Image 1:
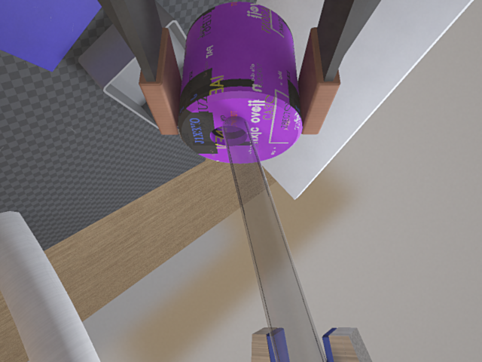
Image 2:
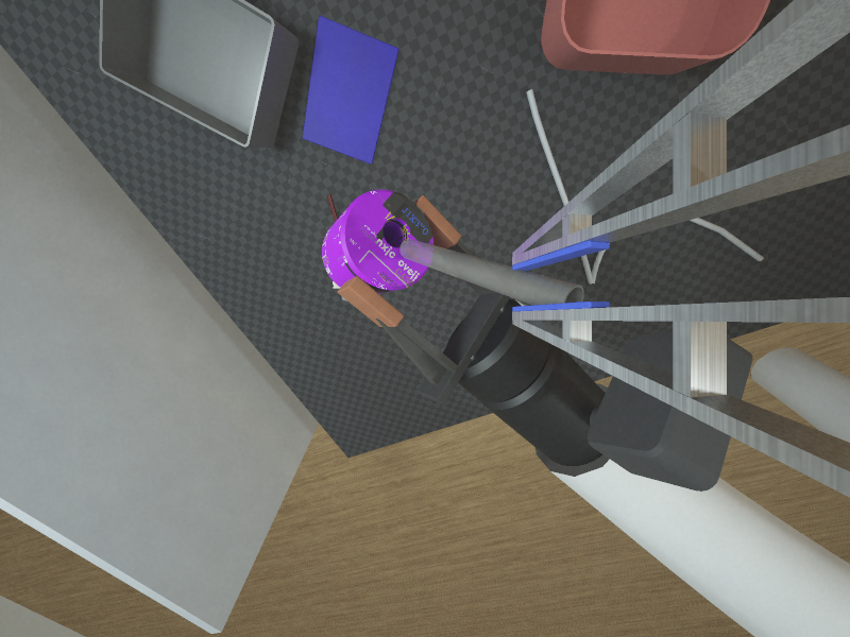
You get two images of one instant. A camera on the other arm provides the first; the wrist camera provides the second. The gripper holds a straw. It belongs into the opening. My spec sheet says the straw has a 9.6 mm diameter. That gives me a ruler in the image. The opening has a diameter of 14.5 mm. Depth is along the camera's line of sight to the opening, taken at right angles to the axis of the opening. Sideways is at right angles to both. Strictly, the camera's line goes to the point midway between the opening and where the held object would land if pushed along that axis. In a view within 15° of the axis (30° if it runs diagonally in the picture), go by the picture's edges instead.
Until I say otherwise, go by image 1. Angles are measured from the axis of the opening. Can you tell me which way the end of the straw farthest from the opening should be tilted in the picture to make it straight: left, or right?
Left

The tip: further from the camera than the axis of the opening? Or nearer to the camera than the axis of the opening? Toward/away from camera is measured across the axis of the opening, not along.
Nearer

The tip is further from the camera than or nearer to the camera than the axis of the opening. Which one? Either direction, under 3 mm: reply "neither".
Nearer

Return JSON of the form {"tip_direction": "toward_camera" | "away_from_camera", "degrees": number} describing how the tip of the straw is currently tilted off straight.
{"tip_direction": "away_from_camera", "degrees": 19}

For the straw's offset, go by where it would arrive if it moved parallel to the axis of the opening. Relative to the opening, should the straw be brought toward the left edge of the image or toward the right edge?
It should be brought toward the left edge.

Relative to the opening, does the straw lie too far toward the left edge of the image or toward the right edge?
It lies too far toward the right edge.
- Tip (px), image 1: (235, 127)
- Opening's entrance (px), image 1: (228, 136)
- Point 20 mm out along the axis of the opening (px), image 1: (227, 183)
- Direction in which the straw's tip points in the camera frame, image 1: [-0.18, -0.72, 0.67]
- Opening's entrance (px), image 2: (396, 232)
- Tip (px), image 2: (408, 249)
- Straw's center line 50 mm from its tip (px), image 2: (480, 271)
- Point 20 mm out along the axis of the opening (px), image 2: (415, 221)
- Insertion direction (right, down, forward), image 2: [-0.48, 0.00, 0.88]
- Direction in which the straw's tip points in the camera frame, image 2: [-0.56, -0.33, 0.76]
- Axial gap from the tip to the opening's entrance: 2 mm
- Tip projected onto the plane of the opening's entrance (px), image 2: (406, 249)
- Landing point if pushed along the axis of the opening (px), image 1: (235, 123)
